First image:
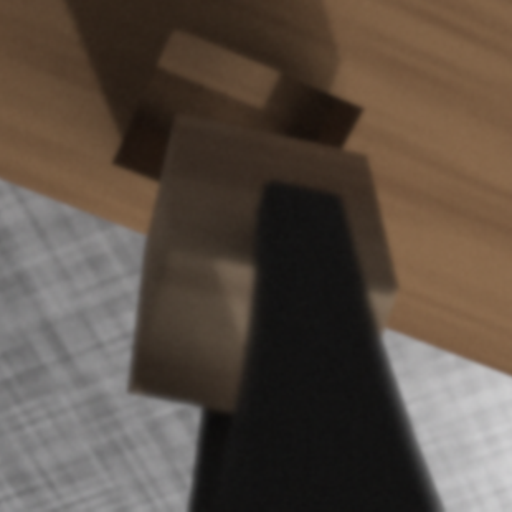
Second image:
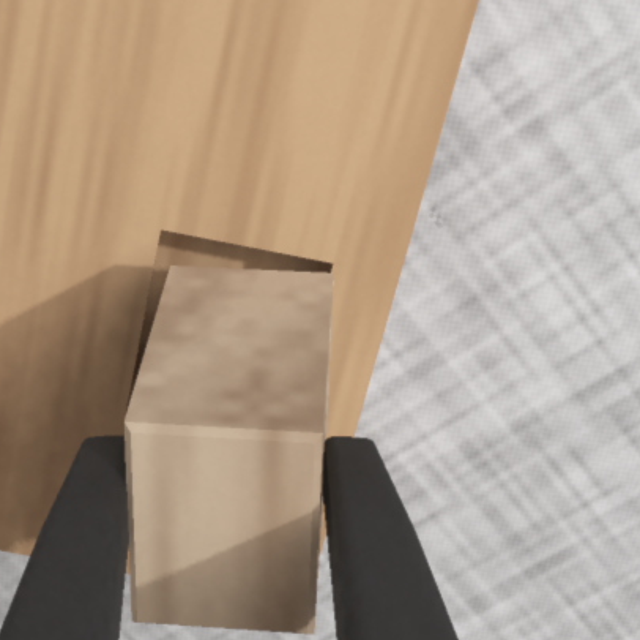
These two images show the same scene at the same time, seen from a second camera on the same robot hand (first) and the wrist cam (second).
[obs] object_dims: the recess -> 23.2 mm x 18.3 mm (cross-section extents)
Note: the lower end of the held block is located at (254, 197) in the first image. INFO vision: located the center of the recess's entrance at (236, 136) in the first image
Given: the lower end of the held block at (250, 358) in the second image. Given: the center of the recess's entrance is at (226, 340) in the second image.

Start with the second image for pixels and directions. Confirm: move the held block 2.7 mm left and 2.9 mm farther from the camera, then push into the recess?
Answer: Not yet. Swing the held block's back end 3.2 degrees right, pivoting on its leading end. Turn it 10.9 degrees clockwise, as seen from its back end. Then make that move, and guide it straight in.

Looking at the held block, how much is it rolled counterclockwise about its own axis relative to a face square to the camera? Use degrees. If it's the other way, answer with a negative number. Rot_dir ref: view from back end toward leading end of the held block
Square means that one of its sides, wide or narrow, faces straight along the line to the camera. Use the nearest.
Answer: 7.3

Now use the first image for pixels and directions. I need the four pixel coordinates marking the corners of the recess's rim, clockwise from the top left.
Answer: (174, 27), (364, 108), (294, 236), (110, 163)

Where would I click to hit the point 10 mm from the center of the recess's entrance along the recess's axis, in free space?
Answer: (236, 178)

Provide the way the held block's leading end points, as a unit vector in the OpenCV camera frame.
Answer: [-0.03, -0.39, 0.92]

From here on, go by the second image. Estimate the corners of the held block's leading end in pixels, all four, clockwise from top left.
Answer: (177, 268), (327, 275), (320, 442), (179, 434)

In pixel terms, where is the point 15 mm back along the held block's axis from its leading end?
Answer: (237, 441)

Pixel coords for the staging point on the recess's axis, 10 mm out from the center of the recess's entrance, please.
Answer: (221, 390)

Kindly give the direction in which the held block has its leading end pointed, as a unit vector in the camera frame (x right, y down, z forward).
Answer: [0.10, -0.46, 0.88]

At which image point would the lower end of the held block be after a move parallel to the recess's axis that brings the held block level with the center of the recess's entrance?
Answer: (253, 319)

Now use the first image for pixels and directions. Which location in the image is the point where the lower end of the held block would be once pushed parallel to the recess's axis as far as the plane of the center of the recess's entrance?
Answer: (254, 163)

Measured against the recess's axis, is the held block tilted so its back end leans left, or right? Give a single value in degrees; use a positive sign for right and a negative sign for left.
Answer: 0.9

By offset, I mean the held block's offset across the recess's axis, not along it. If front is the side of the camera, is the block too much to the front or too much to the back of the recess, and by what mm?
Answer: Too much to the back, 3.4 mm.
